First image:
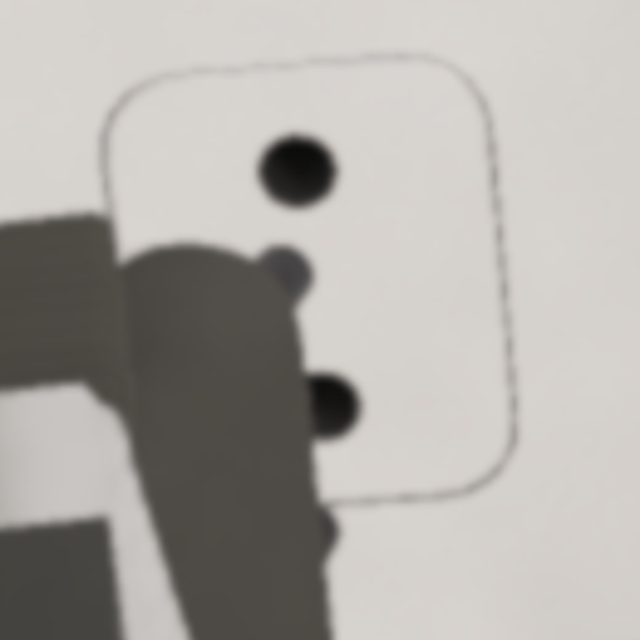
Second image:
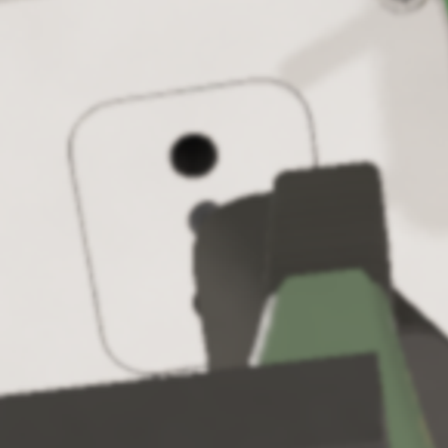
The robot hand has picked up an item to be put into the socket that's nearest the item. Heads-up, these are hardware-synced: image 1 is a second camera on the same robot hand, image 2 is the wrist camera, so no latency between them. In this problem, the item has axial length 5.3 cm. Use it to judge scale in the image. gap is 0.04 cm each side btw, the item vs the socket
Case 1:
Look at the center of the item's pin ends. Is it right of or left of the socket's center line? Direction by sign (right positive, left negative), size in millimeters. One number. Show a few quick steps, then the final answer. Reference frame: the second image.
Tip at (216, 296), socket at (205, 229)
Gap along the axis ≈ 19.8 mm
Pushed straight in, it lands at (207, 229)
Its miss has a component of 2.4 px right
Scale that way ≈ 8.46 px/mm
Offset = 2.4 / 8.46 = 0.3 mm
Answer: 0.3
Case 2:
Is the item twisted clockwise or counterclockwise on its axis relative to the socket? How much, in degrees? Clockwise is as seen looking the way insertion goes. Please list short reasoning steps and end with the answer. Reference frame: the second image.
Across its tip, its midline runs from (198, 301) to (234, 291)
Matched to the socket, that would run from (198, 301) to (234, 291)
So it's rolled about 0°
Answer: 0°
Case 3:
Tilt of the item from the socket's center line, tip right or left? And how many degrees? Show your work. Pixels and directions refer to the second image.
Tip at (216, 296)
10 mm back along its center line: (246, 331)
If it were straight, that would be at (222, 335)
The difference has a component of 24.9 px right
At about 9.63 px/mm, that's 24.9 / 9.63 = 2.6 mm
Its back end leans asin(2.6 / 10) = 15° that way, so its tip points left
Answer: 15° left
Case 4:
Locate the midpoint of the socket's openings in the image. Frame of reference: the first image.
(310, 290)
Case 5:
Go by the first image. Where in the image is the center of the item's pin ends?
(299, 399)
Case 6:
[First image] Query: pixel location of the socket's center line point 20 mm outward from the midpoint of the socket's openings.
(303, 400)
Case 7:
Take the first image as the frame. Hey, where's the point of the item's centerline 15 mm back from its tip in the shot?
(233, 493)
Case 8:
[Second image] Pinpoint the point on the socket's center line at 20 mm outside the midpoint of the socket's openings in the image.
(214, 297)
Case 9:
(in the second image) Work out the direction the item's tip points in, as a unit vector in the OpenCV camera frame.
[-0.37, -0.25, 0.90]
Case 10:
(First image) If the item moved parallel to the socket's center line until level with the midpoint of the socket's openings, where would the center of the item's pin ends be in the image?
(306, 291)
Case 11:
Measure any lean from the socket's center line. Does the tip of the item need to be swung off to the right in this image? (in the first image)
No.
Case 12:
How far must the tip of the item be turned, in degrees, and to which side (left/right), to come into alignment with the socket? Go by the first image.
15 degrees, left
